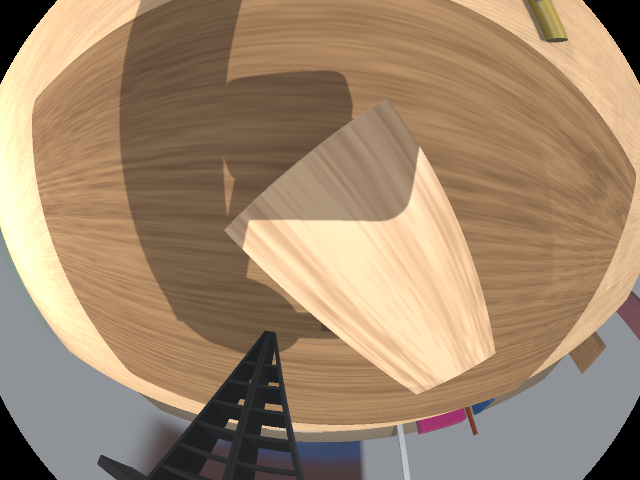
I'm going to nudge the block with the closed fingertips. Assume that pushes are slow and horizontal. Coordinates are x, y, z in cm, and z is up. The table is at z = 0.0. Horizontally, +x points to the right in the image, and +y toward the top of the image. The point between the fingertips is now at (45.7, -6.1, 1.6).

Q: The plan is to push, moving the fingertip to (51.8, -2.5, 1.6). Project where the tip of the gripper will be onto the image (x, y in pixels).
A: (395, 291)

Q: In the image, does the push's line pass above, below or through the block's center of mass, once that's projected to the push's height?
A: Below it

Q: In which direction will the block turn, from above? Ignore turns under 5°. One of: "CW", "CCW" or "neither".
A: CCW
